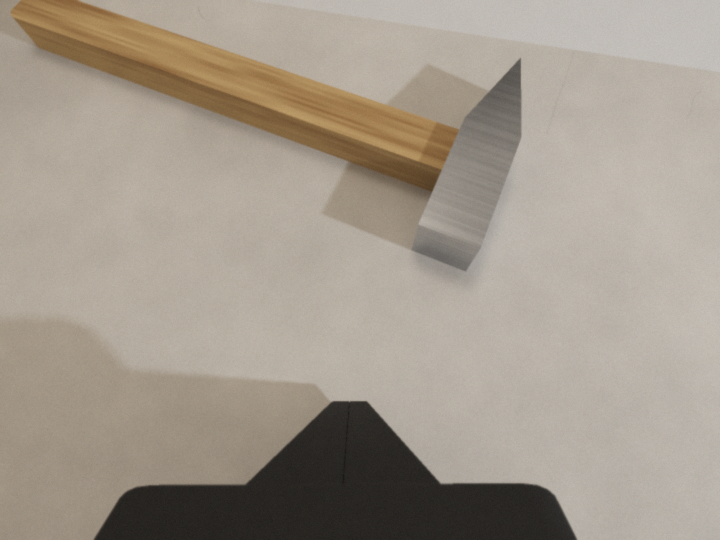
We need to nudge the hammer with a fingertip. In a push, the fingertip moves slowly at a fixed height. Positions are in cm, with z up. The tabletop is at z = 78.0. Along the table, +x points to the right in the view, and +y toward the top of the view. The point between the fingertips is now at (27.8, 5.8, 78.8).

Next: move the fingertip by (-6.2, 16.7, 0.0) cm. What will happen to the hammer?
It slides, and turns clockwise by about 20° (seen from above).

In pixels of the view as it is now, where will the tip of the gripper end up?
(210, 3)

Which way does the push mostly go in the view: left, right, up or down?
up

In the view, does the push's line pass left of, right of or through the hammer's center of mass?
Left of it
